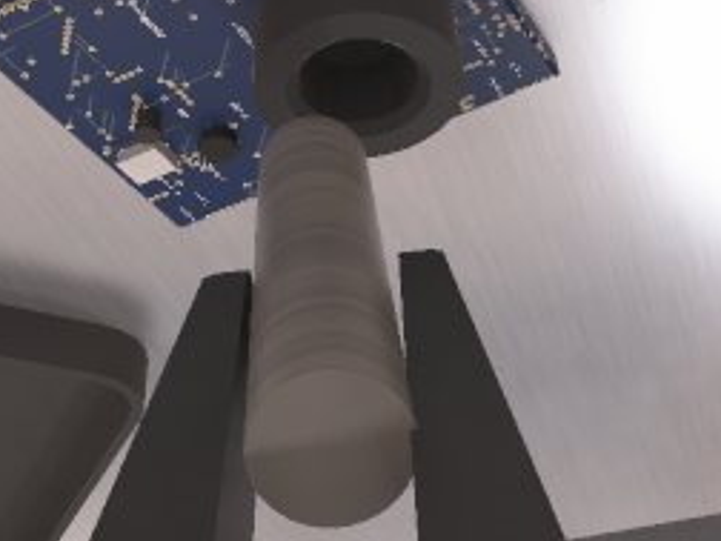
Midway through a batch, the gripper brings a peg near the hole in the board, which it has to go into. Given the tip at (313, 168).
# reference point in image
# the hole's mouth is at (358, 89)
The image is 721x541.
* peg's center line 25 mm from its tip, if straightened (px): (318, 335)
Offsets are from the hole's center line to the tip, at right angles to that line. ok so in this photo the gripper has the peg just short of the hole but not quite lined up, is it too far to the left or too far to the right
too far to the left
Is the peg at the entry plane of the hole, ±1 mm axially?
no
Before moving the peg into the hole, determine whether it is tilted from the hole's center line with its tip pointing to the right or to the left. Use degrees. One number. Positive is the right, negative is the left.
-2
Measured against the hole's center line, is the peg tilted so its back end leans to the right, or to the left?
right
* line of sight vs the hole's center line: 48 deg
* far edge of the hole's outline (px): (360, 130)
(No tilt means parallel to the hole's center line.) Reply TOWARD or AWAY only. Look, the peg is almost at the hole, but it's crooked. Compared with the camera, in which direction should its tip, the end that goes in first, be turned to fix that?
TOWARD
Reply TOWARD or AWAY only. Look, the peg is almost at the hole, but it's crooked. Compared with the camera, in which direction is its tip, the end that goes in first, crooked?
AWAY
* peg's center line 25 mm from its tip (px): (318, 251)
